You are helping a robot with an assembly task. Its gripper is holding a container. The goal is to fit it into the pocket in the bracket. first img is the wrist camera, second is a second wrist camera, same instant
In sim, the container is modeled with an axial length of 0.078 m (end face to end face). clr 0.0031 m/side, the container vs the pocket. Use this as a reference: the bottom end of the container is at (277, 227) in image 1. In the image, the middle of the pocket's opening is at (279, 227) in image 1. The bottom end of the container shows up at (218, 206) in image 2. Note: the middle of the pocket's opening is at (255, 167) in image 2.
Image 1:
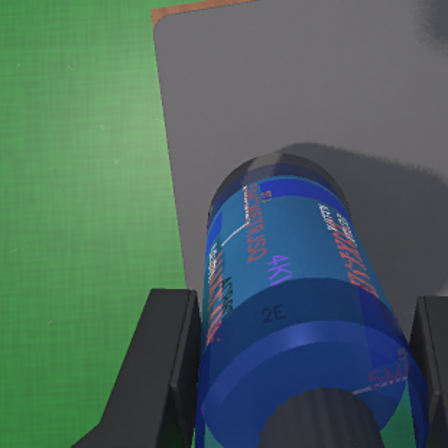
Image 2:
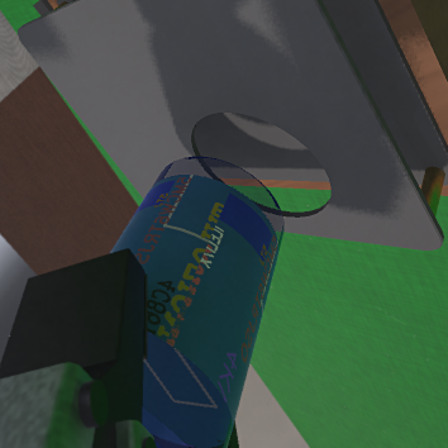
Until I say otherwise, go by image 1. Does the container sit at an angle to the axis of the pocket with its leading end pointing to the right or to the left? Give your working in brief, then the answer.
Leading end at (277, 227)
50 mm back along its center line: (303, 363)
If it were straight, that would be at (260, 303)
The difference has a component of 42.5 px to the right
At about 5.38 px/mm, that's 42.5 / 5.38 = 7.9 mm
Its back end leans asin(7.9 / 50) = 9° that way, so its leading end points to the left
So: Left
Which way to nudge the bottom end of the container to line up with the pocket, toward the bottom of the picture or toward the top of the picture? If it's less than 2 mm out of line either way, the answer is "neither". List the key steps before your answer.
Leading end at (277, 227), pocket at (279, 227)
Gap along the axis ≈ 16.7 mm
Pushed straight in, it lands at (280, 211)
Its miss has a component of 15.6 px toward the top of the picture
Scale that way ≈ 3.37 px/mm
Offset = 15.6 / 3.37 = 4.6 mm
So: Down
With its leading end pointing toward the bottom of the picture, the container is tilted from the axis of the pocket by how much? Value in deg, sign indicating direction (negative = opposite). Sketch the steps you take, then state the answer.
Leading end at (277, 227)
50 mm back along its center line: (303, 363)
If it were straight, that would be at (260, 303)
The difference has a component of 64.7 px toward the bottom of the picture
At about 5.7 px/mm, that's 64.7 / 5.7 = 11.4 mm
Its back end leans asin(11.4 / 50) = 13° that way, so its leading end points toward the top of the picture
So: -13
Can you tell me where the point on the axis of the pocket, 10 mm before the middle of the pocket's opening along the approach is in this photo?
(277, 237)
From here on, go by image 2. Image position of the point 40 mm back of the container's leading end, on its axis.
(165, 326)
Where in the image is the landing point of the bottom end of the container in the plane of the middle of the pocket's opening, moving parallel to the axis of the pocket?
(242, 164)
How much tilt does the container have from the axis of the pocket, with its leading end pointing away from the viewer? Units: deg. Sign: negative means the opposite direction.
15
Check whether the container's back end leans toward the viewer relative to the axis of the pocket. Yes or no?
Yes
